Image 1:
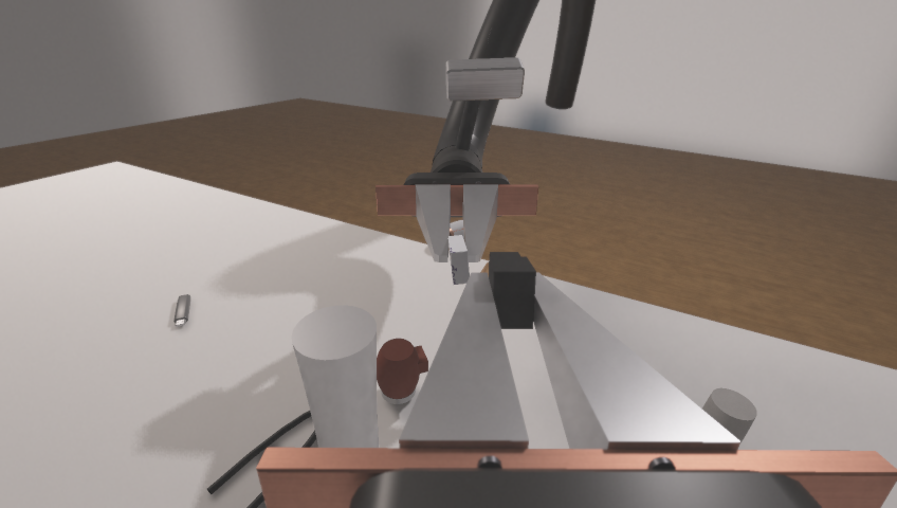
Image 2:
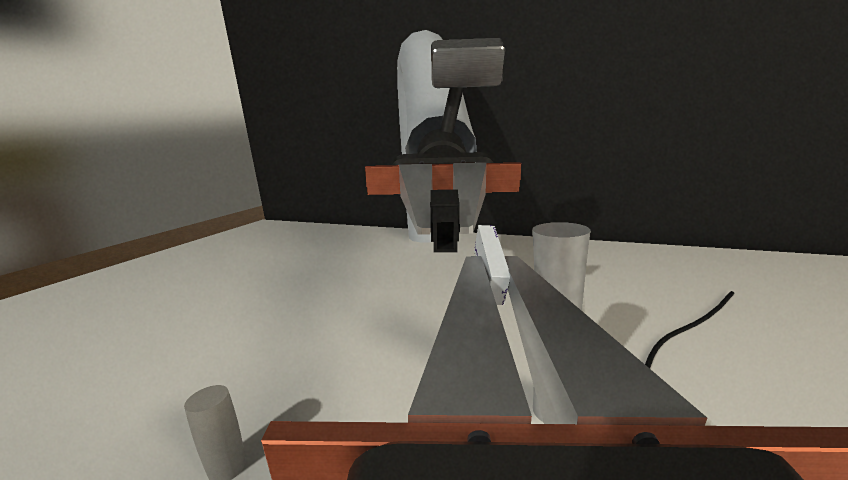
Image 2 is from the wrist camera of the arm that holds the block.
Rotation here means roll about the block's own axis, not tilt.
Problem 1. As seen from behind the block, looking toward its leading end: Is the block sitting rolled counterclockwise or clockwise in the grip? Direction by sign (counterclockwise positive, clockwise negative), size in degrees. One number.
-6

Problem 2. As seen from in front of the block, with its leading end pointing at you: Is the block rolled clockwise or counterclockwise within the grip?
counterclockwise

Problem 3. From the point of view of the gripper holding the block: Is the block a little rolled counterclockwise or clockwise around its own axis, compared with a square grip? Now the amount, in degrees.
clockwise, 6 degrees
